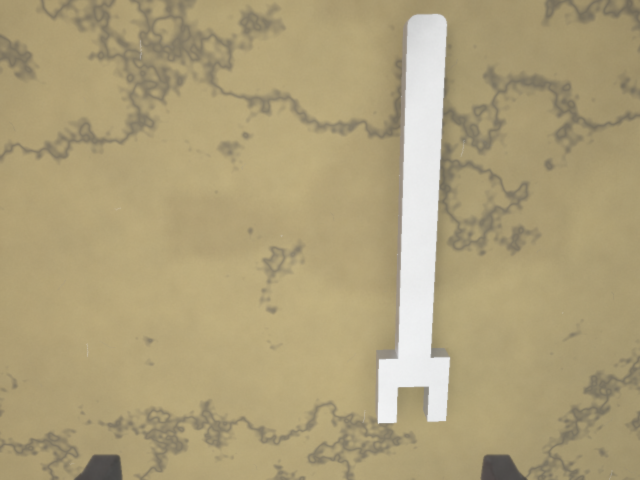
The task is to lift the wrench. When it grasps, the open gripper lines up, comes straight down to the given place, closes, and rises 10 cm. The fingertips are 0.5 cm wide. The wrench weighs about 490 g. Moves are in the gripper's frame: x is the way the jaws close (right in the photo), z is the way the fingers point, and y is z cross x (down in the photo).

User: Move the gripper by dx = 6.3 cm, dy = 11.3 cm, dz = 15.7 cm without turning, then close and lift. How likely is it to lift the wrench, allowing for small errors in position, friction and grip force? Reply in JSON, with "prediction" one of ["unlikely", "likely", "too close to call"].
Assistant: {"prediction": "unlikely"}

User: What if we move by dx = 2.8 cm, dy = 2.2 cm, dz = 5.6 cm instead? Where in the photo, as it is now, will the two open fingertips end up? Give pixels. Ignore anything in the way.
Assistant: (259, 406) and (493, 407)

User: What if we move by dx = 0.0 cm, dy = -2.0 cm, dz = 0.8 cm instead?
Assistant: (126, 378) and (479, 379)

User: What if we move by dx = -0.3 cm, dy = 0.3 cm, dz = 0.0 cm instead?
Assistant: (109, 476) and (466, 476)

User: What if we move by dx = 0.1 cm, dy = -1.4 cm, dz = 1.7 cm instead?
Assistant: (146, 378) and (469, 380)
